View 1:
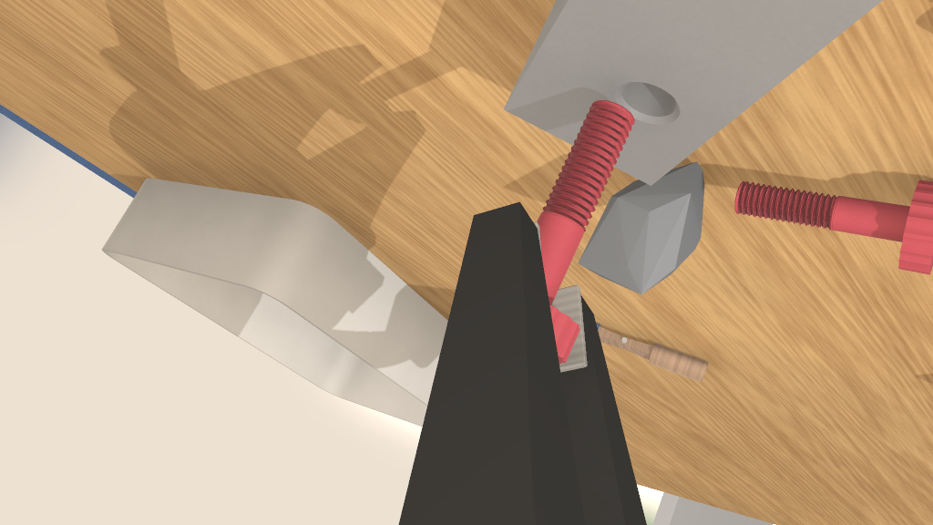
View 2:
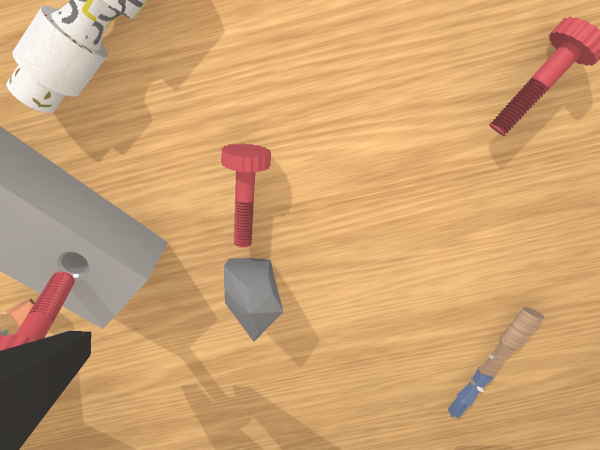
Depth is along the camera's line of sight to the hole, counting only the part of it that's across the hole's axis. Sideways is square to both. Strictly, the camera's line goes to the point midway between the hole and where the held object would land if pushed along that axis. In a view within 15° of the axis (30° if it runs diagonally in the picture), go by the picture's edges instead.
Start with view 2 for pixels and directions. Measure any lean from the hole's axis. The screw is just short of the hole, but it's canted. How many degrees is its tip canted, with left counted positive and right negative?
+8°
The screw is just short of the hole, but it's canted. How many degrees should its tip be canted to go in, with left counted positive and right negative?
-8°
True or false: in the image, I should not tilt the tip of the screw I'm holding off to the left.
True
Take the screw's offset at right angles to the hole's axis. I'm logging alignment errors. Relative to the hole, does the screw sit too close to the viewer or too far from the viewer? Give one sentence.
It sits too far from the viewer.
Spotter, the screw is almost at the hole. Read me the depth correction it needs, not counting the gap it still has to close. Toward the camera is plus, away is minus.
+4.5 mm
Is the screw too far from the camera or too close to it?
Too far from the camera, by 4.5 mm.
